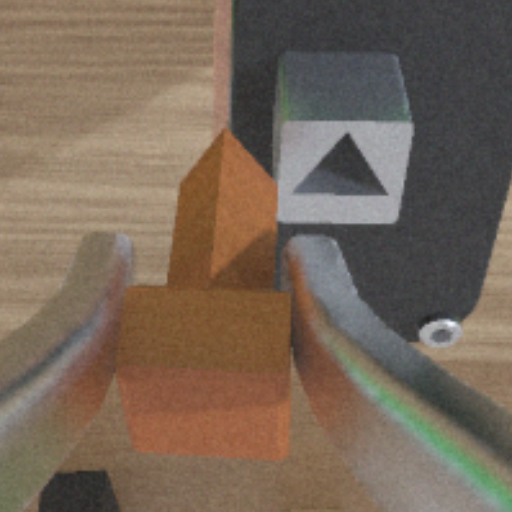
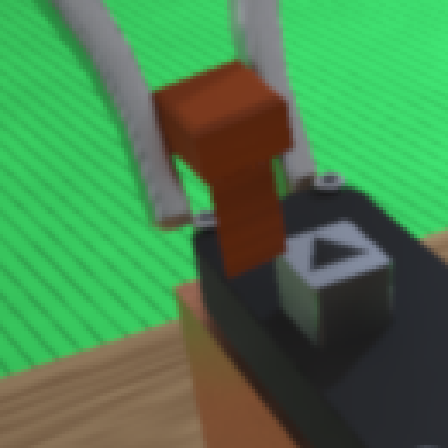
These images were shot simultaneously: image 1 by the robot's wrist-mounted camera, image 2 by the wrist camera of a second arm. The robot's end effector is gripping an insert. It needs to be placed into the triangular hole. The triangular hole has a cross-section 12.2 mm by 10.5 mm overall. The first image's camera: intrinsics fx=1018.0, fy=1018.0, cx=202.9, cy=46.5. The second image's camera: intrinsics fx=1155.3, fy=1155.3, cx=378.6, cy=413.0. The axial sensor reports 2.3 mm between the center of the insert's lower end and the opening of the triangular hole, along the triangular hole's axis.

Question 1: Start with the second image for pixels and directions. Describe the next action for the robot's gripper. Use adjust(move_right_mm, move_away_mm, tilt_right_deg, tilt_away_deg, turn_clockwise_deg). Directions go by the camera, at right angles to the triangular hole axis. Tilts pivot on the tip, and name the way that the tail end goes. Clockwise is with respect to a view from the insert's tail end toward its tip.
adjust(14.2, 1.8, 2, 7, 3)
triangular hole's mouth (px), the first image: (342, 174)
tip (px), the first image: (227, 164)
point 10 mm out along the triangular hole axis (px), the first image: (350, 237)
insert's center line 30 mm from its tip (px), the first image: (206, 405)
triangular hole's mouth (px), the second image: (331, 253)
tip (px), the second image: (248, 256)
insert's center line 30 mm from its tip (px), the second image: (218, 101)
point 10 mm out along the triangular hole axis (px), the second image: (326, 202)
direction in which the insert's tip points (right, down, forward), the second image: [0.07, 0.69, 0.72]
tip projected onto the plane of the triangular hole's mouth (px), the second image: (250, 267)
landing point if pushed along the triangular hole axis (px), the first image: (227, 151)
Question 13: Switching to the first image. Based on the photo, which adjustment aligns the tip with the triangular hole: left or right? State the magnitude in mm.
right, 13.4 mm
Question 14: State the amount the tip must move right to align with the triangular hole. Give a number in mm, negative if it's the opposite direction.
+13.4
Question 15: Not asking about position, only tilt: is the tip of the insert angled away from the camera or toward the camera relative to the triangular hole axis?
toward
